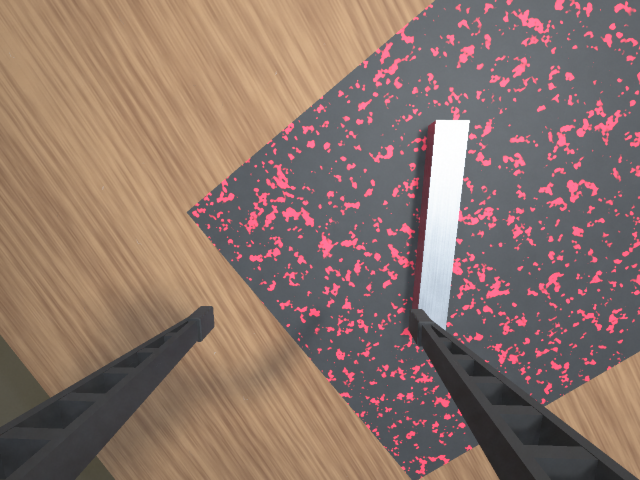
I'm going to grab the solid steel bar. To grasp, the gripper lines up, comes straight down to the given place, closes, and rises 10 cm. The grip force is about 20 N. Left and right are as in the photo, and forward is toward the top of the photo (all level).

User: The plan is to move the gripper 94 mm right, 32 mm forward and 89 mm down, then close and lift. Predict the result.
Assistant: It's held firmly, and lifts cleanly.
